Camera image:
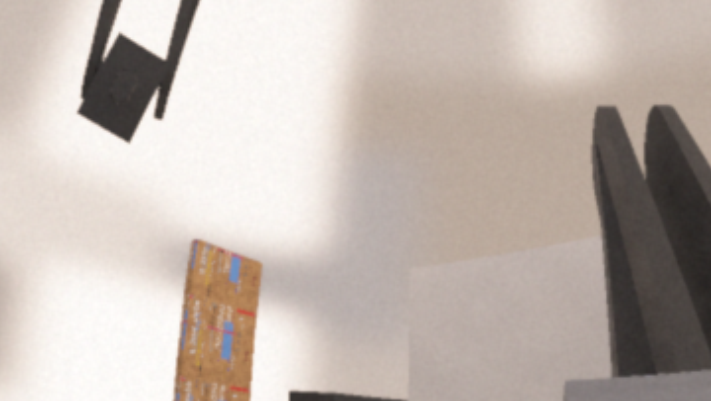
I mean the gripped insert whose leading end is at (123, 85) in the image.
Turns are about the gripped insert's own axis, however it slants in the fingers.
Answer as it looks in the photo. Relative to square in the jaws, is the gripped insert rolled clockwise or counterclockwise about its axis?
Clockwise
